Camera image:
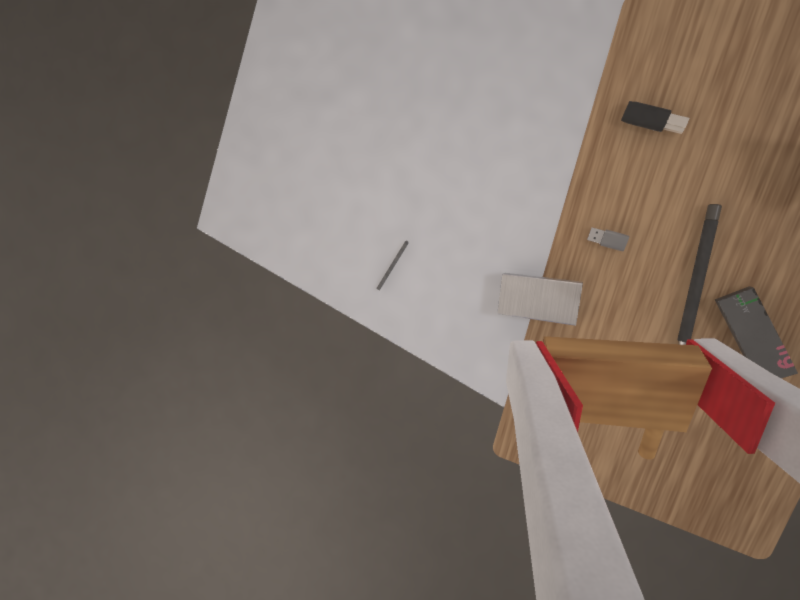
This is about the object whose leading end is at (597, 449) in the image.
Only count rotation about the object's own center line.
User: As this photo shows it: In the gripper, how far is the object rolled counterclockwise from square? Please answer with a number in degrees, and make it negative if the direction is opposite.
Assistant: -12
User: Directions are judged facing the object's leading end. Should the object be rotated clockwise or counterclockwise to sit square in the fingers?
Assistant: Clockwise
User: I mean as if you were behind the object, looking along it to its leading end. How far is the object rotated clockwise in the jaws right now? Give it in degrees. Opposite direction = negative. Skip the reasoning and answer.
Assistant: 12
